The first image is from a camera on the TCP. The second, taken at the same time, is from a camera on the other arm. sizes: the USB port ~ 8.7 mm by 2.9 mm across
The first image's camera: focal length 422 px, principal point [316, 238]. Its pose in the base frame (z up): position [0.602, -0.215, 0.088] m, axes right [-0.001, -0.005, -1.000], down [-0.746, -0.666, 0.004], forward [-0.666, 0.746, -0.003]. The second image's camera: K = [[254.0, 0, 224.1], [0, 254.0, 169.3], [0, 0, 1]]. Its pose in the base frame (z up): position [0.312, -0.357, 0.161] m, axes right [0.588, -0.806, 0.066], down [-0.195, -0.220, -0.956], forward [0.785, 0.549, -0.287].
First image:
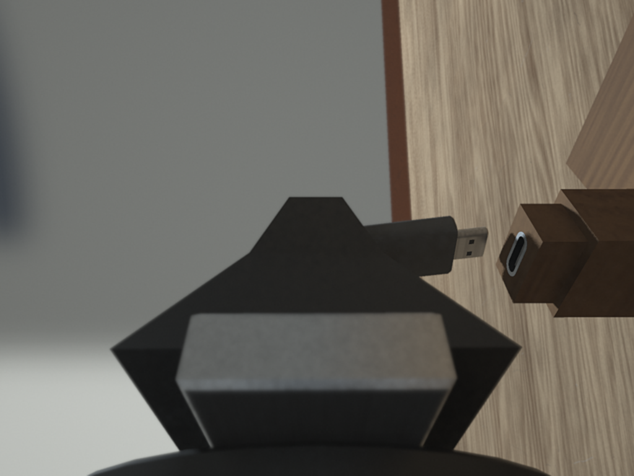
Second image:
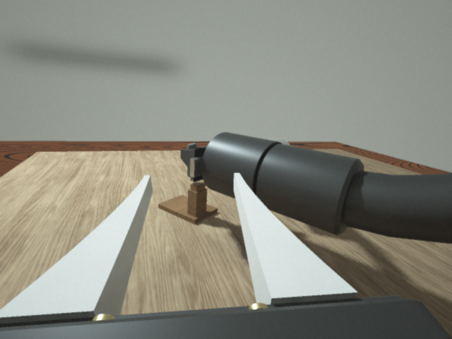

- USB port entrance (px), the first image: [516, 254]
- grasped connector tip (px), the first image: [484, 241]
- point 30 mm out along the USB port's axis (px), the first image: [364, 255]
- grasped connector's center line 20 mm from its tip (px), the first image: [390, 252]
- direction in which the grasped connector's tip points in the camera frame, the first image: [0.99, -0.11, -0.05]
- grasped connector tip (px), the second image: [192, 180]
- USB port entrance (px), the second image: [198, 183]
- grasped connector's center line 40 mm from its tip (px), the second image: [191, 150]
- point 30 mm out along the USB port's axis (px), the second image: [198, 160]
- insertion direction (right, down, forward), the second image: [-0.07, 0.96, 0.29]
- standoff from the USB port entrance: 4 mm
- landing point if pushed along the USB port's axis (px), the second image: [192, 182]
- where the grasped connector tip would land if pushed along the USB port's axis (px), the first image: [500, 241]
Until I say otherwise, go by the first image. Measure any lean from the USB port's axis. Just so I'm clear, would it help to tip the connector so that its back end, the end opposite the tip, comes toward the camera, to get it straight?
Yes
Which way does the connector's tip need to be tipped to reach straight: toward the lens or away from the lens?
Away from the lens, by 3°.
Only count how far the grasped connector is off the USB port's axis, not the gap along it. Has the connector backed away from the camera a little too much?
Yes
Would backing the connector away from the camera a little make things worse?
Yes
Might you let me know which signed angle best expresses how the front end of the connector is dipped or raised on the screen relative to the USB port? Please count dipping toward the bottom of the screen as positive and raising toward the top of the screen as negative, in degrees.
-6°
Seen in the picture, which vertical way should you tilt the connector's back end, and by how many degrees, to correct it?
Up, 6°
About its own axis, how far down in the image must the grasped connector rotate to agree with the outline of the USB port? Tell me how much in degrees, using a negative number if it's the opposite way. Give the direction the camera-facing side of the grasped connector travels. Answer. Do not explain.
-4
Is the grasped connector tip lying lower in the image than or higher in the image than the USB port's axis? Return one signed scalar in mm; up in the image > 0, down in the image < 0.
3
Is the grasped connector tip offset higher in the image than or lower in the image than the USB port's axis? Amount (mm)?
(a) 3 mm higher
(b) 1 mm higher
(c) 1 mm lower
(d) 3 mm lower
a
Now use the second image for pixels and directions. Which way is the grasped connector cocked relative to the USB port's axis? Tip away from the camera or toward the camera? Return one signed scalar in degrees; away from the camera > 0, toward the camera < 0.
6
